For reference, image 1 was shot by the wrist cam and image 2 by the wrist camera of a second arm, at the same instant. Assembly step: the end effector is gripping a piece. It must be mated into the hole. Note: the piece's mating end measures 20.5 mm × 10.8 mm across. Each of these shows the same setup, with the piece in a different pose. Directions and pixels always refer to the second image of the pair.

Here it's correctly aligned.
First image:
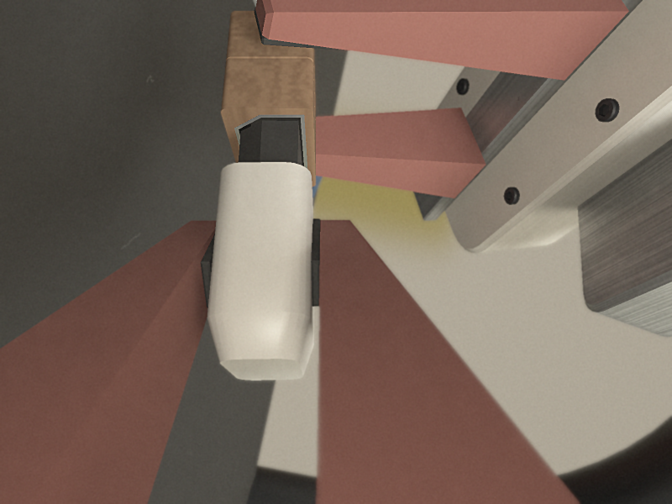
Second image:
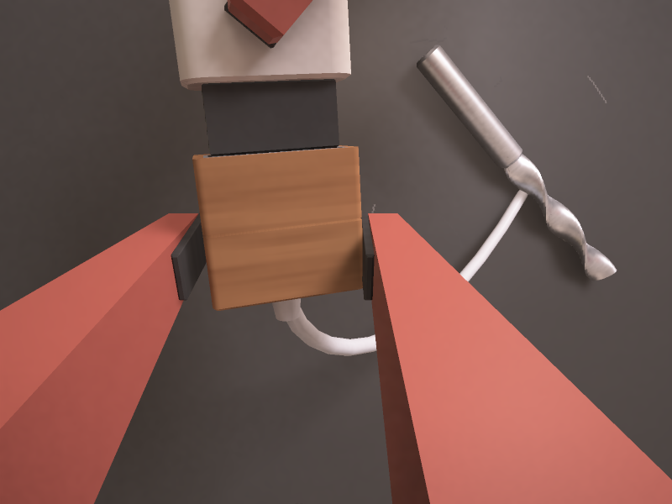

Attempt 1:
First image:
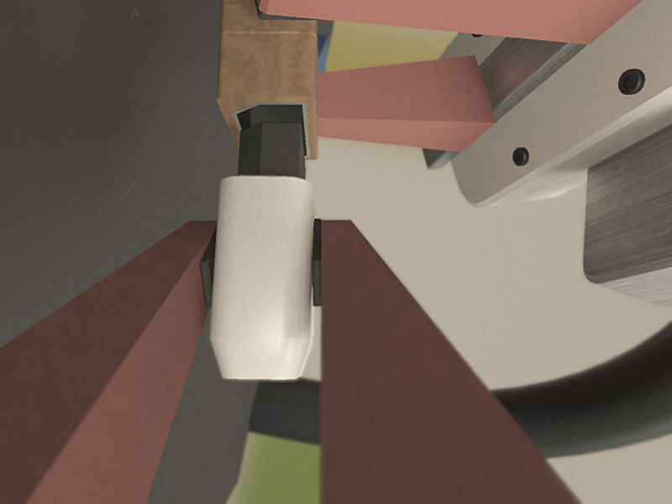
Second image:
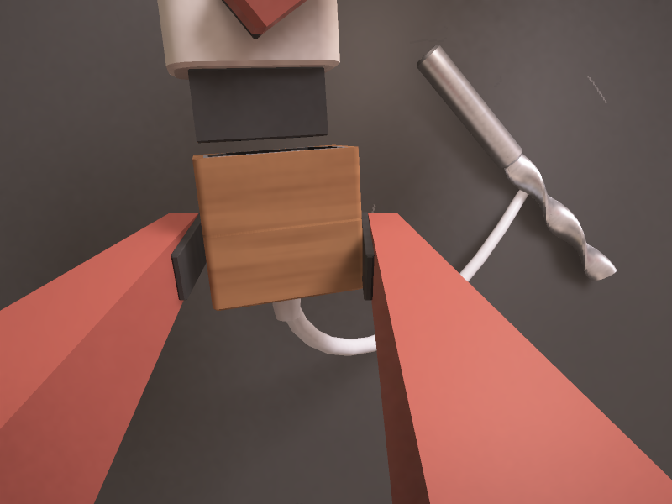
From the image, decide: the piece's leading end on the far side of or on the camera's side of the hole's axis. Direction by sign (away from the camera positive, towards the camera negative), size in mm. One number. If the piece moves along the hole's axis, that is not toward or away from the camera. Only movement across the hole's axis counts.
-0.3
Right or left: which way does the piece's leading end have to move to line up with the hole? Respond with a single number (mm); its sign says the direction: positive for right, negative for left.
+1.8
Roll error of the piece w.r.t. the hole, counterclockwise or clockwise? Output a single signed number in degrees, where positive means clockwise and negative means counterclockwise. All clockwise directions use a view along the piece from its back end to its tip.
-0.3
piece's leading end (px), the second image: x=260, y=139
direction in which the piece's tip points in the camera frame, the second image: [0.06, 0.97, 0.23]

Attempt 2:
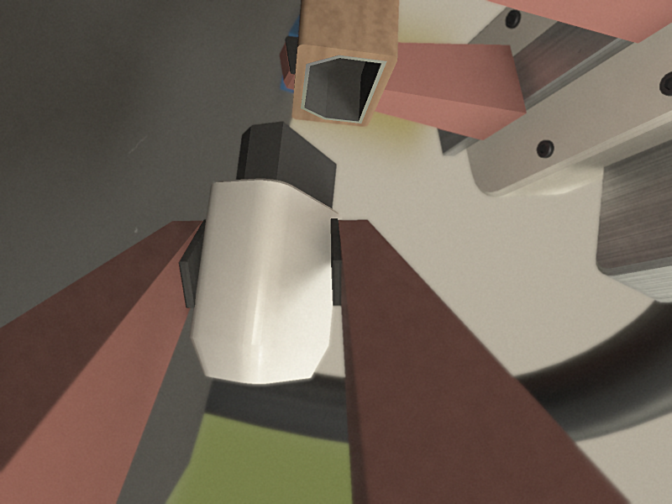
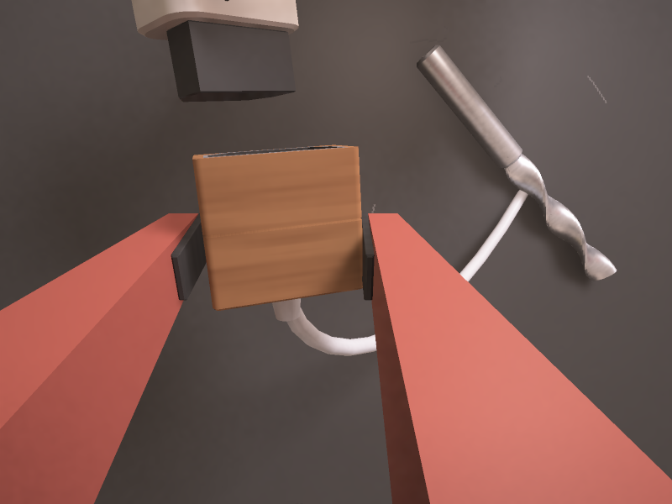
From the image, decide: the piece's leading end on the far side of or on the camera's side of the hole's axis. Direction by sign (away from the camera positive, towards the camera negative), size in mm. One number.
+7.8
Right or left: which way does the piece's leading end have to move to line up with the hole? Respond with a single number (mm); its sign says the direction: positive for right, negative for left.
+5.6
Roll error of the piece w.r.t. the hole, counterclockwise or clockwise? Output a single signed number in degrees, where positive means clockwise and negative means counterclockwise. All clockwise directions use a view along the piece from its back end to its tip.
-32.9
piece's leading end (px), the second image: x=233, y=97
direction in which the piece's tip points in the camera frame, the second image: [0.11, 0.97, 0.23]
